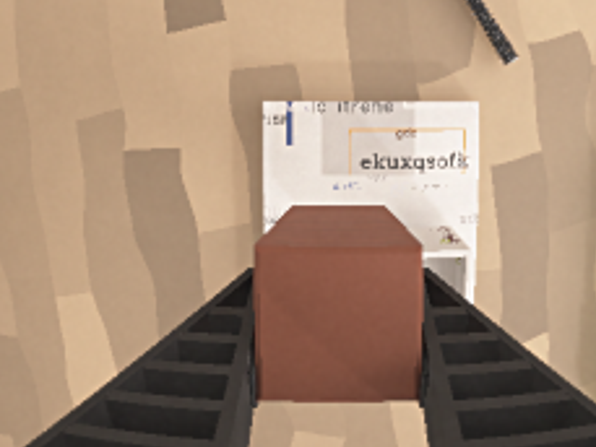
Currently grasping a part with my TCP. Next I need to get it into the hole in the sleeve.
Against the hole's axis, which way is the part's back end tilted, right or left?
right
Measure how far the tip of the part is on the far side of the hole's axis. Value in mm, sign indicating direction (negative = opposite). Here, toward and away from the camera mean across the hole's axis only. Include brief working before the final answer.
Leading end at [338, 250], hole at [430, 291]
Gap along the axis ≈ 44.3 mm
Pushed straight in, it lands at [338, 215]
Its miss has a component of 98.9 px toward the camera
Scale that way ≈ 2.8 px/mm
Offset = 98.9 / 2.8 = 35.3 mm
Final answer: -35.3
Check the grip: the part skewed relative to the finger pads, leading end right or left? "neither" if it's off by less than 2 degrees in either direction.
neither
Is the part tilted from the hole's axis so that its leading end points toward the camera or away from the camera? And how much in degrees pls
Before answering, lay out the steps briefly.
If it were straight, the part would be seen about 15° from end-on
It's seen about 9° from end-on
Its back end leans 15 - 9 = 6° toward the camera, so its leading end points away from the camera
Final answer: away, 6 degrees
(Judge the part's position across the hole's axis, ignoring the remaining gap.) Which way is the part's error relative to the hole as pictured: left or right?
Left
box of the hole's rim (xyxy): [395, 256, 466, 323]
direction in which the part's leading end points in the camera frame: [0.00, 0.12, 0.99]
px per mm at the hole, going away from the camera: 2.7
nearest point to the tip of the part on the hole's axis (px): [454, 342]
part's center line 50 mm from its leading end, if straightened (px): [338, 322]
